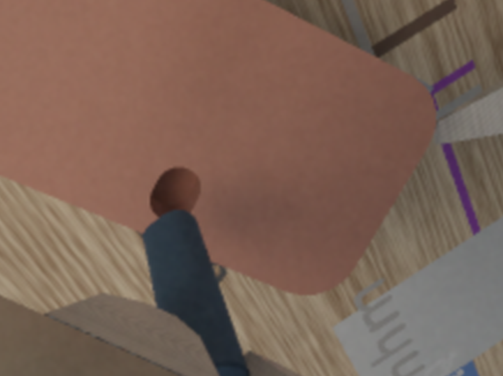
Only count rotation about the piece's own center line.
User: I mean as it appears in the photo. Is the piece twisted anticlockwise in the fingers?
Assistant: no
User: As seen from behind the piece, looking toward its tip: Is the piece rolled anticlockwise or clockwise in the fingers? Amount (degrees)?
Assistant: clockwise, 30°
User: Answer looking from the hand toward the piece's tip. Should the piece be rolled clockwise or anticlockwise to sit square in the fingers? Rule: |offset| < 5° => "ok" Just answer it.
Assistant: anticlockwise
